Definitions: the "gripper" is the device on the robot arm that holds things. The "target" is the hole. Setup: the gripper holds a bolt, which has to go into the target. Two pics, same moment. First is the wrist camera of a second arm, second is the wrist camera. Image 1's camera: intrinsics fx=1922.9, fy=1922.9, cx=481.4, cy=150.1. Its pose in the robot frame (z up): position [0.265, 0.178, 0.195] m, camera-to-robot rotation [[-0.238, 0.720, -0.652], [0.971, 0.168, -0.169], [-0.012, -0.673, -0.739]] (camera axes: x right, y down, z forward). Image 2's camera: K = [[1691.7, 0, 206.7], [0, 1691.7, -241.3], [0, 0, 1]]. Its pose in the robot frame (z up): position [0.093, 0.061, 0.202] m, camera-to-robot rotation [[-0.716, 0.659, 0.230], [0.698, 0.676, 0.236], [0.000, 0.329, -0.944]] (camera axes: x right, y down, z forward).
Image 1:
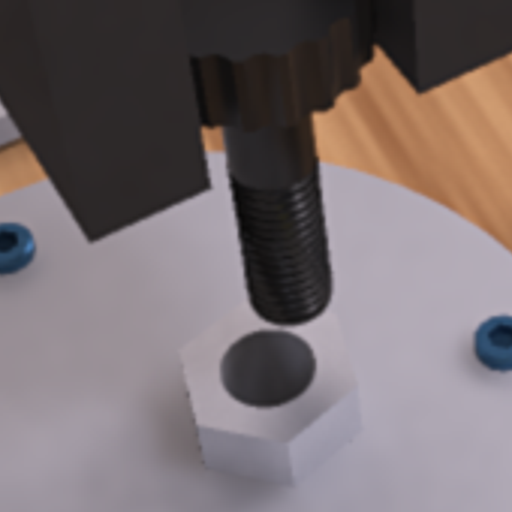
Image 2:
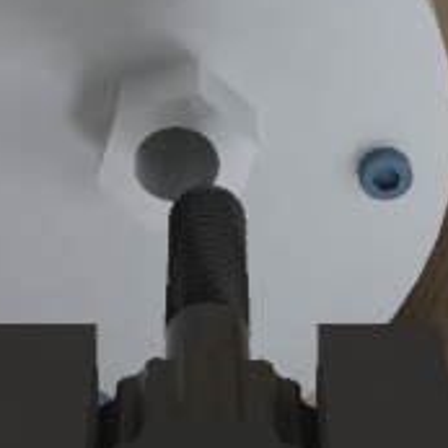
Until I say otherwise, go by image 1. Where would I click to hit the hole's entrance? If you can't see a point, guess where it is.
[267, 367]
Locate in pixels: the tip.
[291, 294]
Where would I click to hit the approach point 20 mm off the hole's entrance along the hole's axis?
[246, 233]
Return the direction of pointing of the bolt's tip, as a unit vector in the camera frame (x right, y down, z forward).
[0.01, 0.67, 0.74]
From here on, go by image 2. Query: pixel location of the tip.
[207, 216]
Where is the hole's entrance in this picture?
[176, 164]
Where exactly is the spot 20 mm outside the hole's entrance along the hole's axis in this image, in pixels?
[172, 281]
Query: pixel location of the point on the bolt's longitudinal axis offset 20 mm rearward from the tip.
[207, 345]
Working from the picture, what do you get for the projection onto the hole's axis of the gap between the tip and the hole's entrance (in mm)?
9.2
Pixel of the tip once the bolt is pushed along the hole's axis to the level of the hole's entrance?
[207, 165]
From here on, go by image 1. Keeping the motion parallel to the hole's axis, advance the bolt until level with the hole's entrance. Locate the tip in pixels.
[299, 353]
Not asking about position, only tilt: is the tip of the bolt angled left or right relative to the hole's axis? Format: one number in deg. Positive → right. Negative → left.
0
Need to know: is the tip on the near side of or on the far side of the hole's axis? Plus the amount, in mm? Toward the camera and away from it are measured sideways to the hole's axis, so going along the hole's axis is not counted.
1.1 mm to the far side
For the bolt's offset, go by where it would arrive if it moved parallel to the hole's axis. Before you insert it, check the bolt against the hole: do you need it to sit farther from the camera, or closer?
Closer
